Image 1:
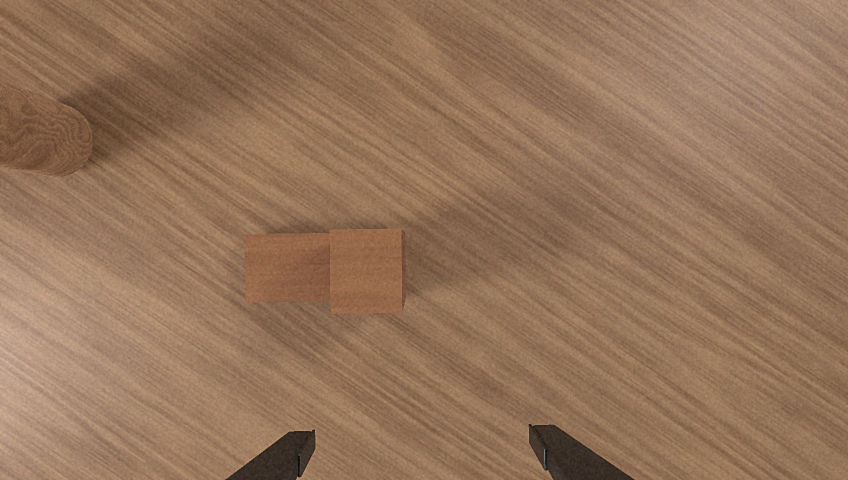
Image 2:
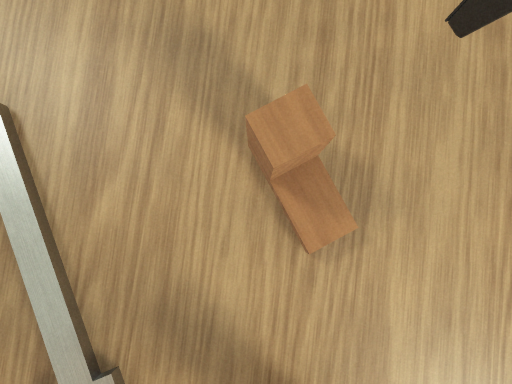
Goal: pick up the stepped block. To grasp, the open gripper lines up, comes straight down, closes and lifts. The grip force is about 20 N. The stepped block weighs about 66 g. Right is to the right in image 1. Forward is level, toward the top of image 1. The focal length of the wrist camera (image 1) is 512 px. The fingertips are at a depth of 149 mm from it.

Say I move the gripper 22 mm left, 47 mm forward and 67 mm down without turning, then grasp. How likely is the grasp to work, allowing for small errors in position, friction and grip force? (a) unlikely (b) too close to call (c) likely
a

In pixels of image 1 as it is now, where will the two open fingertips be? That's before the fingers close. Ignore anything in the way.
(296, 266) and (443, 263)
